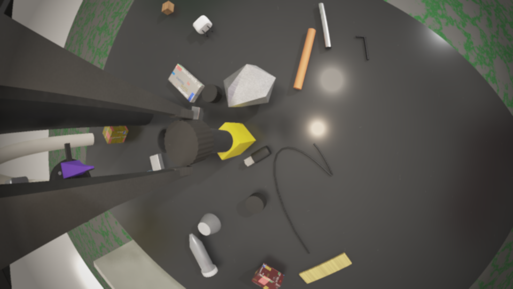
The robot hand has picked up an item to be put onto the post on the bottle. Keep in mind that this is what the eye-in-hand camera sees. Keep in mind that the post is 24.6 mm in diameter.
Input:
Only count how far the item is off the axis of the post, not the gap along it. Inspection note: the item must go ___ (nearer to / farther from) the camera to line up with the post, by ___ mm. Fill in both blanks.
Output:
Farther from, 46 mm
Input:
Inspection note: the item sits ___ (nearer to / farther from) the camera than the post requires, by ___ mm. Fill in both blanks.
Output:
Nearer to, 46 mm
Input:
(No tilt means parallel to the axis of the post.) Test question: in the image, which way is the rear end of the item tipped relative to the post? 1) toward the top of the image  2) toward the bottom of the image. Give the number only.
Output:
2
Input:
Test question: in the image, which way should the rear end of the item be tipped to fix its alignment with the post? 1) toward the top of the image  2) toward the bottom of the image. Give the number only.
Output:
1
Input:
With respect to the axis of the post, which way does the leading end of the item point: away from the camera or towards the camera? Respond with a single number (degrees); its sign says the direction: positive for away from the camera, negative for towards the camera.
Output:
3
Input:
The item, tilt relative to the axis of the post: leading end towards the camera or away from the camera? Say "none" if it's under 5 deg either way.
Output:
none
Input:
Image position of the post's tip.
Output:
[164, 139]
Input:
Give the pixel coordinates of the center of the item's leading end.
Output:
[196, 140]
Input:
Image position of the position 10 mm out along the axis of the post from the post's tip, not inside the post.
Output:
[156, 139]
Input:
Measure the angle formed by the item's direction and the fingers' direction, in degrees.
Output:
8 deg
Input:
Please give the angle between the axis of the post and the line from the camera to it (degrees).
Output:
50 deg
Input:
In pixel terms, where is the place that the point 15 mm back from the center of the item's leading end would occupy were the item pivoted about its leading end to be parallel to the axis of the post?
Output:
[182, 140]
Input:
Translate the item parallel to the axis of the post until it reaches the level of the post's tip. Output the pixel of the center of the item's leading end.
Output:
[203, 140]
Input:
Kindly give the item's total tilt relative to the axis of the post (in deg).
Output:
8 deg
